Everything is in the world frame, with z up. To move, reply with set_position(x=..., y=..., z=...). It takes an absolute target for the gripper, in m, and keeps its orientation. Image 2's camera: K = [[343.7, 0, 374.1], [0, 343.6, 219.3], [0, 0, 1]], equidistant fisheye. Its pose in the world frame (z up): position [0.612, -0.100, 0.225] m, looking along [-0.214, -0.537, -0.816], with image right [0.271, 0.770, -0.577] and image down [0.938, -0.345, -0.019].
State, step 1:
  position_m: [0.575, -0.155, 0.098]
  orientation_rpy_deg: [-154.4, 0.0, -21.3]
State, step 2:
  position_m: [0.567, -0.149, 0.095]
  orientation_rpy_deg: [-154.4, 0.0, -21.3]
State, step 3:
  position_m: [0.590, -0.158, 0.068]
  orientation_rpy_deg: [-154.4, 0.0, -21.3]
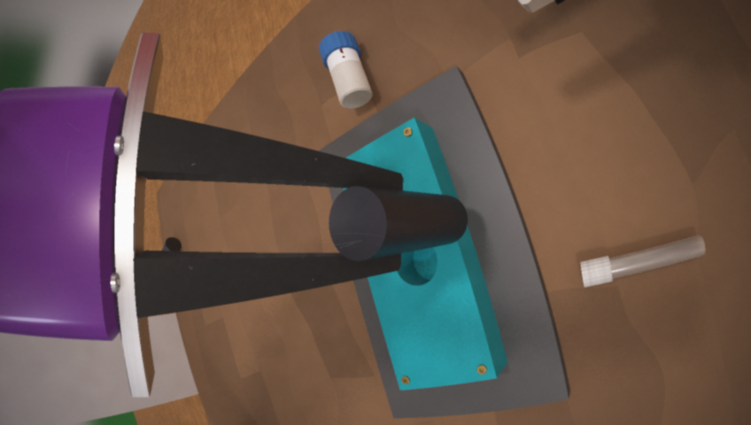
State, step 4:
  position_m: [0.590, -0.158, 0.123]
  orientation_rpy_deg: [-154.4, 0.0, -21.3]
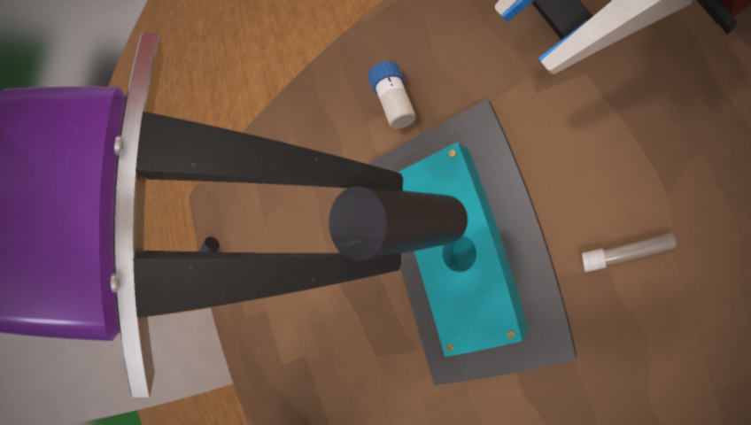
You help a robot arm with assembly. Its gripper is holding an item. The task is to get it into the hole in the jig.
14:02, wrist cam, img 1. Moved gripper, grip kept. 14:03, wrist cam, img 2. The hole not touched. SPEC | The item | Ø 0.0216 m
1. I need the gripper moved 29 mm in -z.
set_position(x=0.590, y=-0.158, z=0.094)
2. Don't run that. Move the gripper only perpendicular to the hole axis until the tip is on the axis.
set_position(x=0.603, y=-0.179, z=0.123)
